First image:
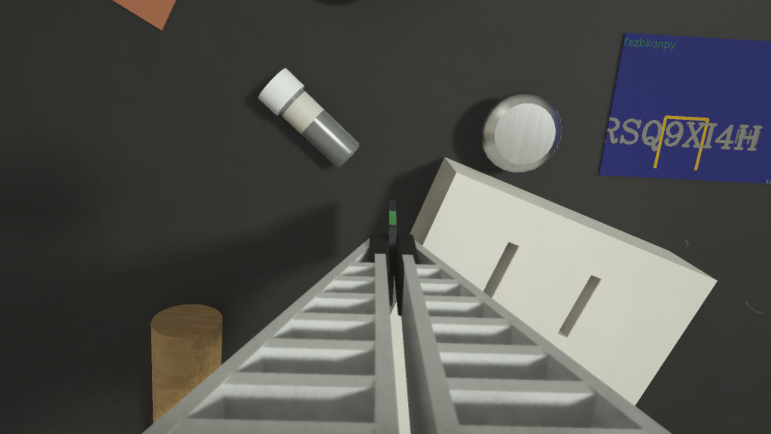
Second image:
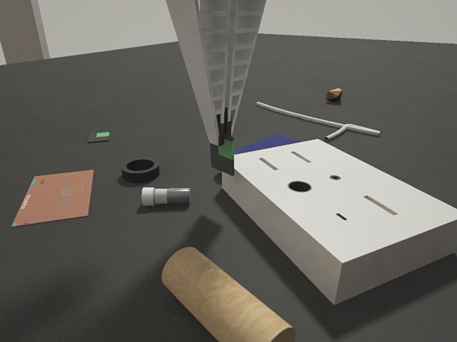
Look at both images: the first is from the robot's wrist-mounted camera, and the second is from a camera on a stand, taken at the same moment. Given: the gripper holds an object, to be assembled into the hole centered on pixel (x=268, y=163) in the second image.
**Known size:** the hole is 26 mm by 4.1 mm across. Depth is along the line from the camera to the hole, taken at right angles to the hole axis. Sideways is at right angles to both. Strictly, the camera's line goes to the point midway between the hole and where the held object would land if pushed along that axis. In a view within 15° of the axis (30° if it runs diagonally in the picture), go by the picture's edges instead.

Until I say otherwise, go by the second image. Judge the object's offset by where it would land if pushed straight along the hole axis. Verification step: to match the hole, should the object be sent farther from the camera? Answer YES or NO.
YES

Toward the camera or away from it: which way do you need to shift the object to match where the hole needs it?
Away

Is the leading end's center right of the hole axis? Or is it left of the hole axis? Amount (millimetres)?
37.3 mm left

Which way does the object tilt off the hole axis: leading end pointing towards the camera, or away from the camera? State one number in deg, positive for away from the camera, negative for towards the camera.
1

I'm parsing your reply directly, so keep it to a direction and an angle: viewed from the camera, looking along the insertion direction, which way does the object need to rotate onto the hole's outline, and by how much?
clockwise 20°
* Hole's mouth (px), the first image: x=497, y=275
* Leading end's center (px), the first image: x=390, y=233
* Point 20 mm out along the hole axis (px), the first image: x=512, y=300
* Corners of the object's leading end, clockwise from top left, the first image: x=389, y=199, x=395, y=199, x=392, y=265, x=386, y=265
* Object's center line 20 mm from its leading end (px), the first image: x=390, y=253
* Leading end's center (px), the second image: x=222, y=171
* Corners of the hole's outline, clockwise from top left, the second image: x=258, y=158, x=262, y=157, x=278, y=169, x=274, y=170
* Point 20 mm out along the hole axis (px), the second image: x=269, y=141
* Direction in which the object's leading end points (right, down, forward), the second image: [0.02, 0.89, 0.46]
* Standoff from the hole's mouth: 1.5 mm
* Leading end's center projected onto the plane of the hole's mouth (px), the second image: x=222, y=172
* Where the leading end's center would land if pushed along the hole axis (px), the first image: x=390, y=231

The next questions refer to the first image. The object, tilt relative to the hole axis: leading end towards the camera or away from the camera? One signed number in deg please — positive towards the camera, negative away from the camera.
-1
